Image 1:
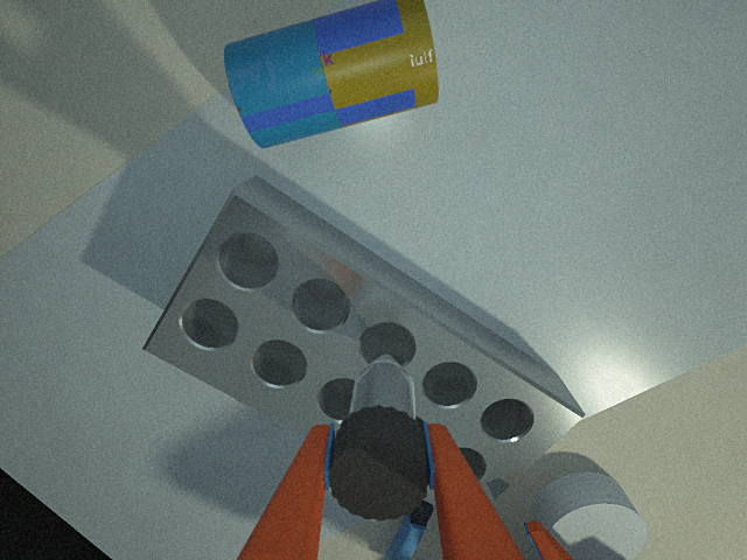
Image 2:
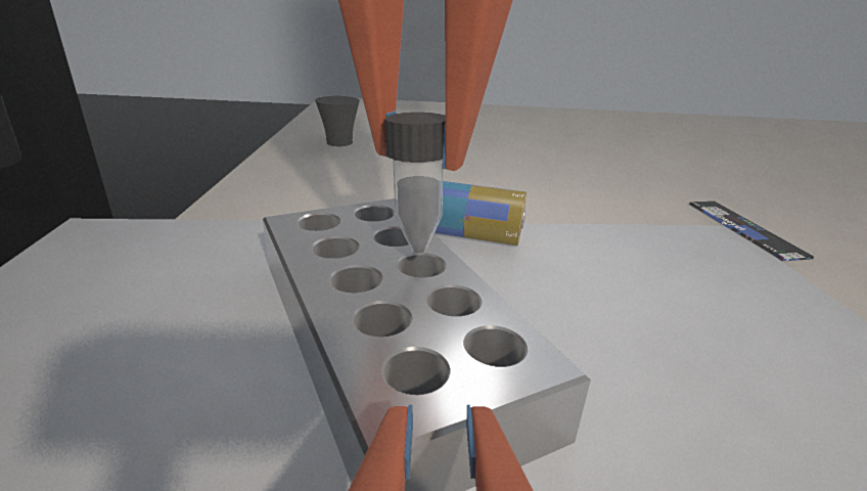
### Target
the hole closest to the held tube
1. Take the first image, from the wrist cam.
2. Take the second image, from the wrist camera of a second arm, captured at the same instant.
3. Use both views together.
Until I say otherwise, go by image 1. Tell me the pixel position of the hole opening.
(386, 347)
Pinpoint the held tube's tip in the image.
(385, 360)
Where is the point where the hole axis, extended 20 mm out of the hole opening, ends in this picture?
(388, 378)
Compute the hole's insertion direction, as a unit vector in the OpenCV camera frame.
[0.01, -0.37, 0.93]
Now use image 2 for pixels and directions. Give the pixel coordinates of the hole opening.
(421, 264)
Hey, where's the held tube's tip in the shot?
(419, 252)
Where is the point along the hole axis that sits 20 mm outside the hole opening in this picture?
(422, 222)
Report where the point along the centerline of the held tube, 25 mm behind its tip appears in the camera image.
(418, 197)
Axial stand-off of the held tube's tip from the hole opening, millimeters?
6.3 mm
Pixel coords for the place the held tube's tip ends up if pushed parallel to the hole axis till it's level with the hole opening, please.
(418, 265)
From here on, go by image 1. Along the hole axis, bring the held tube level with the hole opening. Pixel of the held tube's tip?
(385, 351)
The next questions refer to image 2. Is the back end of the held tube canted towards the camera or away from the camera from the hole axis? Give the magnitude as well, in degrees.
2° away
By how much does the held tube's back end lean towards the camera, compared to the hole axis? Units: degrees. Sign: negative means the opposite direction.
-2
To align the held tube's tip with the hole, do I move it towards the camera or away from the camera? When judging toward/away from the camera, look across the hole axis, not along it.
Away
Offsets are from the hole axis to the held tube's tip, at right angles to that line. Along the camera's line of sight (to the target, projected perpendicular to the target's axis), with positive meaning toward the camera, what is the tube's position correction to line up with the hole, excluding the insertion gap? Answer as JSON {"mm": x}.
{"mm": -1.0}
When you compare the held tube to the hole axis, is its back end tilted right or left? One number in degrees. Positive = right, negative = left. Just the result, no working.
-2
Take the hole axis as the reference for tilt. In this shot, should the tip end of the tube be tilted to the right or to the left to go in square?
It should be tilted to the left.
